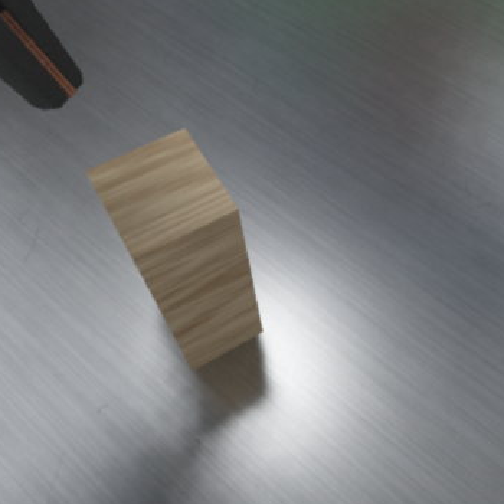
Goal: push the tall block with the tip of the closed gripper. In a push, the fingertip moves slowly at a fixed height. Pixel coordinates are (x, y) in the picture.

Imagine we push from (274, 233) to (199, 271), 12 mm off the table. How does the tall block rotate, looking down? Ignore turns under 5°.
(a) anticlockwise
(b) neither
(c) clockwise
a

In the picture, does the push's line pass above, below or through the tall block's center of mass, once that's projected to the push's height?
Above it

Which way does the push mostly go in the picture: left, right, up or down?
left
